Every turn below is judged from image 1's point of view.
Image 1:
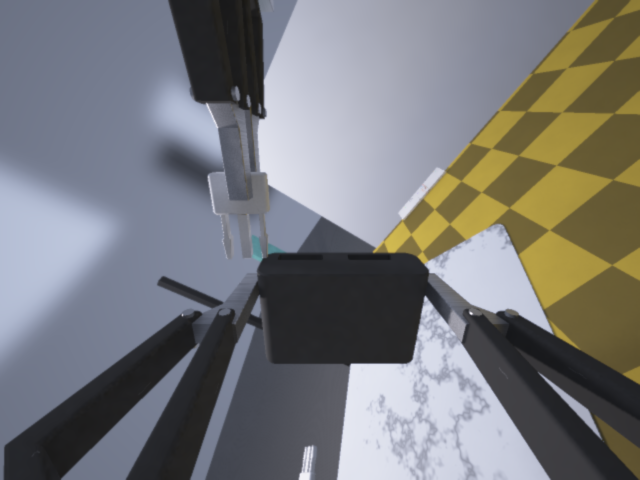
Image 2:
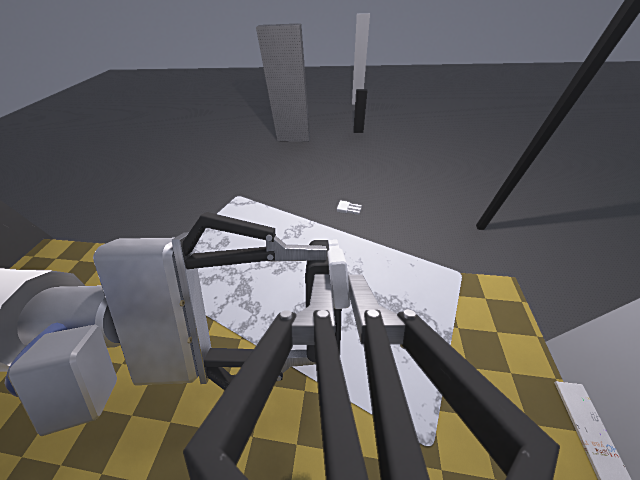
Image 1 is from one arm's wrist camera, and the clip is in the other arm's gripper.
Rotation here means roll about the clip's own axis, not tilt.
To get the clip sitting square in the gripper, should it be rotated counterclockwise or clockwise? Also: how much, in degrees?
6° clockwise
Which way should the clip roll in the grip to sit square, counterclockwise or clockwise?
clockwise
